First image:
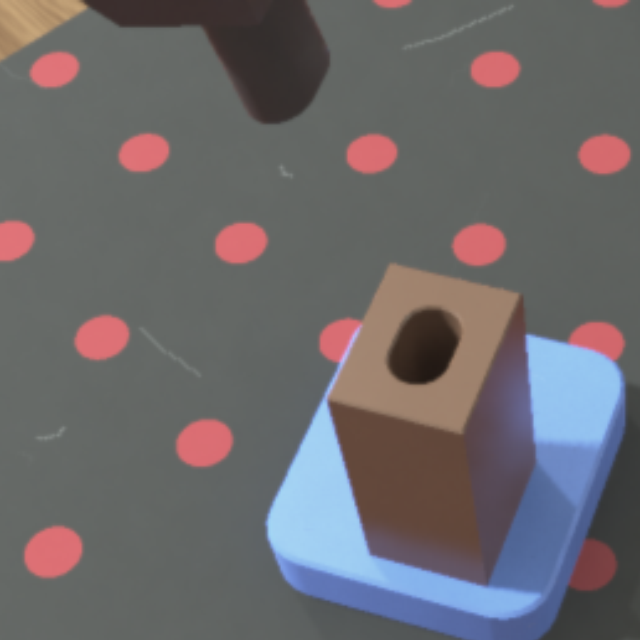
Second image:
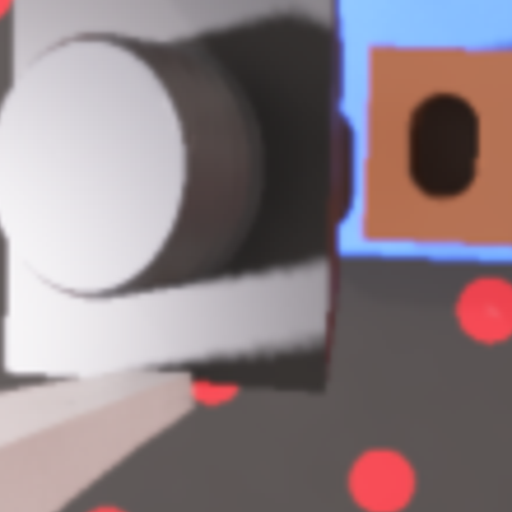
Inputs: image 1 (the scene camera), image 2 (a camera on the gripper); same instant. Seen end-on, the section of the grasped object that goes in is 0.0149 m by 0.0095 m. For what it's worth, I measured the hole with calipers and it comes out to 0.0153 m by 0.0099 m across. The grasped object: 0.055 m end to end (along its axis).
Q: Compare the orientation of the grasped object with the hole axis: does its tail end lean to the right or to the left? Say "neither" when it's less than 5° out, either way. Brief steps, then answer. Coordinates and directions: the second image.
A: Tip at x=318, y=167
50 mm back along its center line: x=112, y=166
If it were straight, that would be at x=243, y=173
The difference has a component of 134.4 px to the left
At about 11.74 px/mm, that's 134.4 / 11.74 = 11.4 mm
Its tail end leans asin(11.4 / 50) = 13° that way, so its tip points to the right
=> left

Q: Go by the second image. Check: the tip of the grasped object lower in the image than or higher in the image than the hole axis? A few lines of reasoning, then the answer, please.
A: Tip at x=318, y=167, hole at x=444, y=145
Gap along the axis ≈ 54.2 mm
Pushed straight in, it lands at x=364, y=163
Its miss has a component of 18.1 px toward the bottom of the picture
Scale that way ≈ 6.94 px/mm
Offset = 18.1 / 6.94 = 2.6 mm
=> lower

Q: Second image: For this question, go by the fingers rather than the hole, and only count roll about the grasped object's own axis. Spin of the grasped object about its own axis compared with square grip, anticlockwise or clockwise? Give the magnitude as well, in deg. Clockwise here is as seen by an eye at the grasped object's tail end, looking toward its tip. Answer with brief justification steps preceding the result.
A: Across its tip, its midline runs from x=317, y=229 to x=319, y=105
Square in the fingers, that would run from x=317, y=229 to x=319, y=105
So it's rolled about 0°
=> 0°

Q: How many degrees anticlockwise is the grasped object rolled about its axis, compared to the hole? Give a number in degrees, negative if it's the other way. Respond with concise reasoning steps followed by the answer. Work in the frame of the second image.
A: Across its tip, its midline runs from x=317, y=229 to x=319, y=105
Matched to the hole, that would run from x=315, y=229 to x=321, y=105
So it's rolled about 1° anticlockwise
=> 1
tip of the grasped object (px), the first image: x=290, y=85
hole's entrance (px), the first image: x=425, y=344
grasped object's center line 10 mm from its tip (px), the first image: x=259, y=22
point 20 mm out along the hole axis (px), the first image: x=411, y=261
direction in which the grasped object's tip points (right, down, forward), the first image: [0.27, 0.52, 0.81]
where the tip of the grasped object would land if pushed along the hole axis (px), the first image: x=352, y=343
